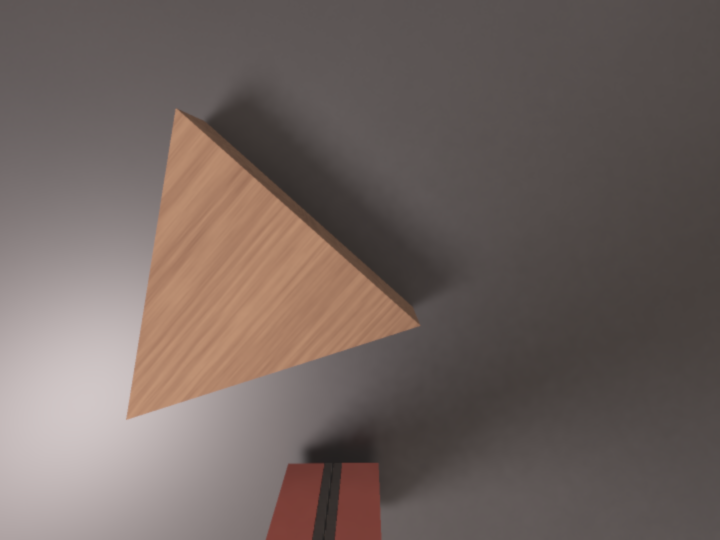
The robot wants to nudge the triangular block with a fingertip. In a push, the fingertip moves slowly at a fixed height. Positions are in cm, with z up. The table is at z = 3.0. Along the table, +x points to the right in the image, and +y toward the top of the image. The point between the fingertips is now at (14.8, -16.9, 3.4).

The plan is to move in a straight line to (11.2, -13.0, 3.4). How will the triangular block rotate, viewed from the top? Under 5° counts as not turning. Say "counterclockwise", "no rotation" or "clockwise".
clockwise
